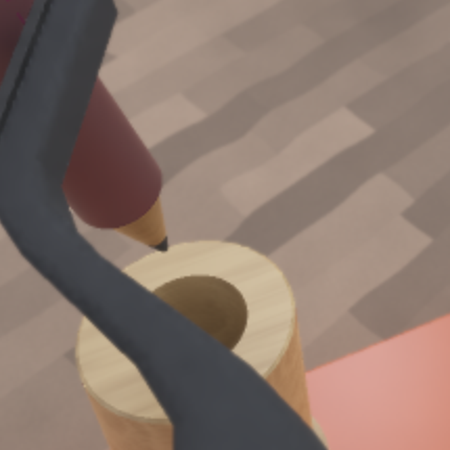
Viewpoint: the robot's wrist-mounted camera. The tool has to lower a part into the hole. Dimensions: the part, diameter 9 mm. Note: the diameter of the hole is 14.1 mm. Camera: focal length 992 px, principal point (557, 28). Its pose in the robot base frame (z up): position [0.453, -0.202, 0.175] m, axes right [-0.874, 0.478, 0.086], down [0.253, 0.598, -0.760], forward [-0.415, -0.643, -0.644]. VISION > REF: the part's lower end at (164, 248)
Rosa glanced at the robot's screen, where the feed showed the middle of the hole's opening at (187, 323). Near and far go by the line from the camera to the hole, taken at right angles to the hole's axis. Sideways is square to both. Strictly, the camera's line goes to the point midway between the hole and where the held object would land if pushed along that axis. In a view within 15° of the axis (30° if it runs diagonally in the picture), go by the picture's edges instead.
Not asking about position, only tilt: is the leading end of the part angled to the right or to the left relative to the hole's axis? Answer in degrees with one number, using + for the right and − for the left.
10
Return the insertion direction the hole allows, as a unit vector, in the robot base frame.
[0.00, 0.00, -1.00]
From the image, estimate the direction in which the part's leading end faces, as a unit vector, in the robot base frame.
[-0.19, -0.16, -0.97]
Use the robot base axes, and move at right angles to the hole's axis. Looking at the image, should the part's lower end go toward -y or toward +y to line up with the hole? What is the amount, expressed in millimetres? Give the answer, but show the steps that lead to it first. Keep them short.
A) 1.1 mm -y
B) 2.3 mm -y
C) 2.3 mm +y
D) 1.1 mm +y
Move to the right ≈ 0.3 mm, along [-1.00, 0.02, 0.00]
Move further from the camera ≈ -2.3 mm, along [-0.02, -1.00, 0.00]
y: 0.3 × 0.02 + -2.3 × -1.0 = 2.3 mm
Final answer: C
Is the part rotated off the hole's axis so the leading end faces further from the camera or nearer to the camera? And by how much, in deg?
Further, 10 degrees
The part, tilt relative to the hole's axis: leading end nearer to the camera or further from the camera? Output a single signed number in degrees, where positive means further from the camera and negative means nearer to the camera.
10
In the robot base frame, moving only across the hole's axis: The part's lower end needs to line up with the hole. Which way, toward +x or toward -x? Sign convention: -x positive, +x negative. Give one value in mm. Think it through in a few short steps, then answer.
Move to the right ≈ 0.3 mm, along [-1.00, 0.02, 0.00]
Move further from the camera ≈ -2.3 mm, along [-0.02, -1.00, 0.00]
x: 0.3 × -1.0 + -2.3 × -0.02 = -0.3 mm
Final answer: 0.3
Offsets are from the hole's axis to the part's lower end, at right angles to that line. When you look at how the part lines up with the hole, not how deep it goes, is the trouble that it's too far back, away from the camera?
Yes
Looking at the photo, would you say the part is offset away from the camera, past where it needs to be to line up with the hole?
Yes
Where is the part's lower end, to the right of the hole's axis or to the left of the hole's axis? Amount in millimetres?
Left, 0.3 mm
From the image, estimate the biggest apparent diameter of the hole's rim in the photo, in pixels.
126 px
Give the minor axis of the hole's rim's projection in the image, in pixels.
94 px
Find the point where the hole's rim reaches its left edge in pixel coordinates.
(127, 344)
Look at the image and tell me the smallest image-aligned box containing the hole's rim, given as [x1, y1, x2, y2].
[126, 275, 247, 375]
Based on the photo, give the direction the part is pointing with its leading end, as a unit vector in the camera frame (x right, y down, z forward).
[0.00, 0.59, 0.81]
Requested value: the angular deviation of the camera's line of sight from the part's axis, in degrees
31 degrees
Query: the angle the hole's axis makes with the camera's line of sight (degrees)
36 degrees
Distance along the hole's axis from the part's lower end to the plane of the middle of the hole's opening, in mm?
12.1 mm
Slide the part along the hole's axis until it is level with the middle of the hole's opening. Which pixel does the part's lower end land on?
(181, 309)
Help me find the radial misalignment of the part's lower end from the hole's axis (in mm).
2.3 mm
